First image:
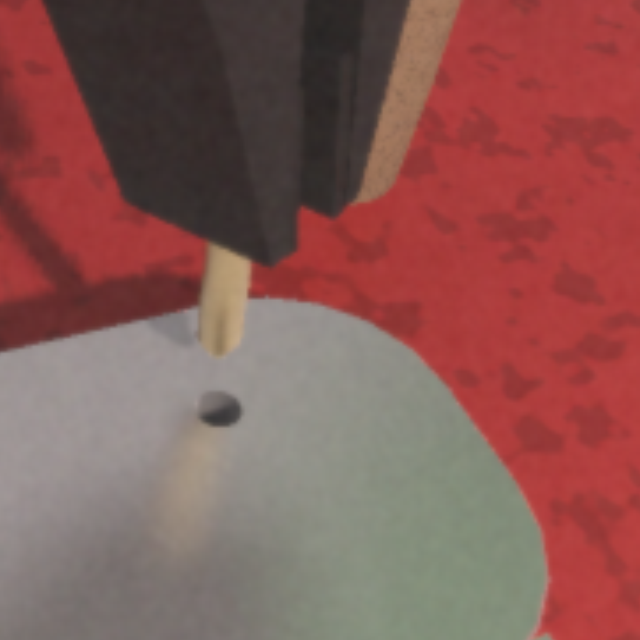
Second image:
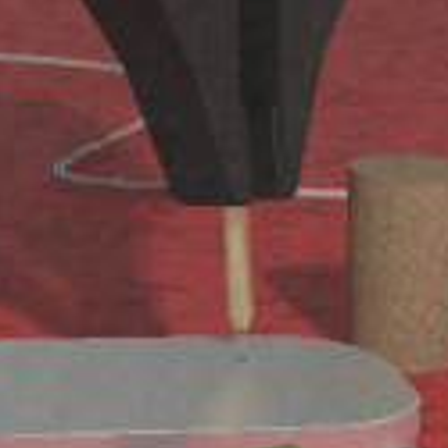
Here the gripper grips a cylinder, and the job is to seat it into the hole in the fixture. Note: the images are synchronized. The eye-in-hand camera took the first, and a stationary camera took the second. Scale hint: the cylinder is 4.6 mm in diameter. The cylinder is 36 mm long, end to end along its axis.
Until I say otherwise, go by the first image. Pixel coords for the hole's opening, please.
(218, 408)

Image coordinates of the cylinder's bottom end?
(217, 351)

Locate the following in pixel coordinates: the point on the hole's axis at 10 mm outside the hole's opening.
(232, 344)

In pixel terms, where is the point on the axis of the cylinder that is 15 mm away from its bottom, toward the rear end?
(228, 256)

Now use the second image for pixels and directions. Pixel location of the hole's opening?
(238, 358)

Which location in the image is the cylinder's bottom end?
(240, 328)

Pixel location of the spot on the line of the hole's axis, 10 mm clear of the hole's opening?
(241, 302)

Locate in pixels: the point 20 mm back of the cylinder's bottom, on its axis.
(235, 219)

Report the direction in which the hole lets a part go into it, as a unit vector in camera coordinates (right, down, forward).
[-0.05, 0.95, 0.32]

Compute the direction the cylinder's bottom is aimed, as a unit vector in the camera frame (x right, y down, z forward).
[0.03, 0.91, 0.40]

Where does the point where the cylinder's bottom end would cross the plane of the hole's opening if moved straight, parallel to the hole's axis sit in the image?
(239, 351)

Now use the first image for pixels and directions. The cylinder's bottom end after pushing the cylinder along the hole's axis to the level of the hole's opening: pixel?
(211, 377)

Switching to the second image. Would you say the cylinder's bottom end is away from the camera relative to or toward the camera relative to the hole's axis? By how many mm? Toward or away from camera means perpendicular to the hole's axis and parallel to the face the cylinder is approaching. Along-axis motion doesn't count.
Away, 4.4 mm

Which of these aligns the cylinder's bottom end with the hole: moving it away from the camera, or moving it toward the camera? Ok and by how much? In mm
Toward, 4.4 mm

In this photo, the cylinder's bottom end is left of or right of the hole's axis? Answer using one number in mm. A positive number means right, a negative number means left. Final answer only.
0.2

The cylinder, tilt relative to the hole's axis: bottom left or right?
Right

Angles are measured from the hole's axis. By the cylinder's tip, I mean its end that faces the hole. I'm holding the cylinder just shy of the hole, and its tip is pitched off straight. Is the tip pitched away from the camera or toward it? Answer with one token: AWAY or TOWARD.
AWAY

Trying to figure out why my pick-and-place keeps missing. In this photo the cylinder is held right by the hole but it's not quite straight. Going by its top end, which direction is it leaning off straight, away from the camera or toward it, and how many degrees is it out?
Toward the camera, 4.9°

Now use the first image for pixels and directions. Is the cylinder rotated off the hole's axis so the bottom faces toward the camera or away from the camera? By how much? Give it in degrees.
Away, 6.4°

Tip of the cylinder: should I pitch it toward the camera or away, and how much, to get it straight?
Toward, 6.4°
